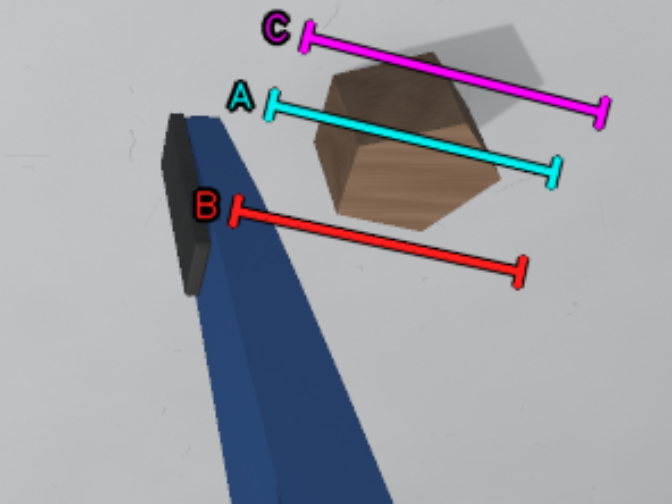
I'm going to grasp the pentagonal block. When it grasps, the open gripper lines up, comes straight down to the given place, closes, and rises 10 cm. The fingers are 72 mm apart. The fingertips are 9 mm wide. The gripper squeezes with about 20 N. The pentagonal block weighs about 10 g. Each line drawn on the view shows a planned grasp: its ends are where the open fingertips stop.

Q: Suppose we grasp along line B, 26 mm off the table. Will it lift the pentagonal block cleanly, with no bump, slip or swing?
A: No.
